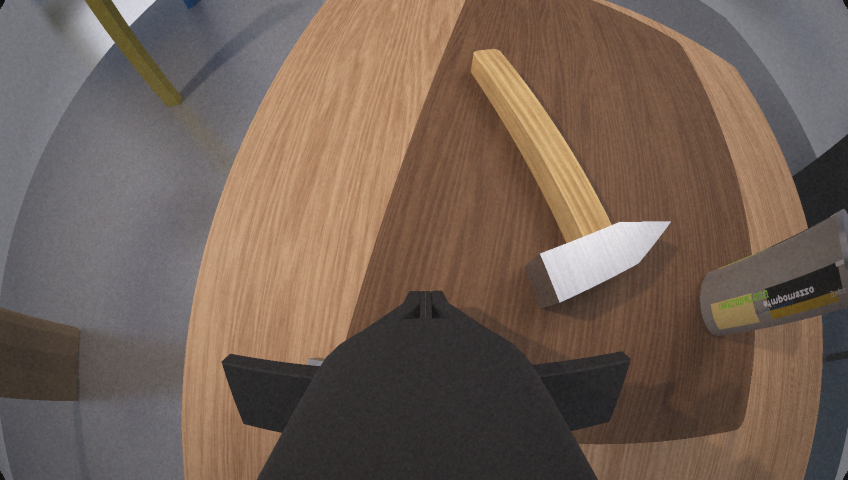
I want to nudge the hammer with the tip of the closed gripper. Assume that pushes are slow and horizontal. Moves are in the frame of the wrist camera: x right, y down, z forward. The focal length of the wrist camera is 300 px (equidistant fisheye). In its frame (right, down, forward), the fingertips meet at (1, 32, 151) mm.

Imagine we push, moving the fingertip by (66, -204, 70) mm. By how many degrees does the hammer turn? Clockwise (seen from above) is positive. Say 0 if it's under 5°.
12

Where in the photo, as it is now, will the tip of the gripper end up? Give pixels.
(500, 45)

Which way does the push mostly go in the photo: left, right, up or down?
up

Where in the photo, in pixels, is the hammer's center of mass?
(591, 244)

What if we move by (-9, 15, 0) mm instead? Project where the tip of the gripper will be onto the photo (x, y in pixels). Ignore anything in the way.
(407, 331)
